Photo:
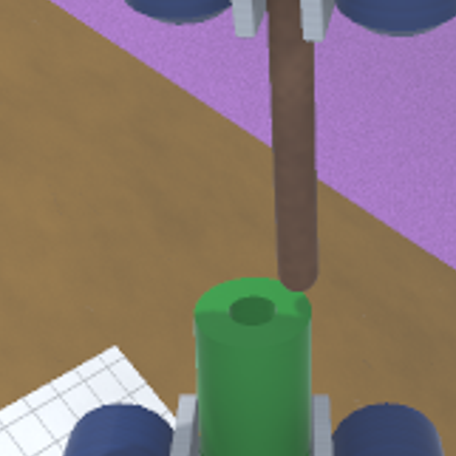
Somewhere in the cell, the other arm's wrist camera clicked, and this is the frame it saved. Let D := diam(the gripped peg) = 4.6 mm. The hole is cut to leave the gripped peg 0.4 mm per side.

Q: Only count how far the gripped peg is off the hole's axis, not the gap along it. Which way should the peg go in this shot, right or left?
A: It should go left.
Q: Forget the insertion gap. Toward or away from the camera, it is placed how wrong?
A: Too far away from the camera
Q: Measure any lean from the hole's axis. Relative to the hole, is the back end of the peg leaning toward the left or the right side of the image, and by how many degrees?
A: Toward the left side, 1.6 degrees
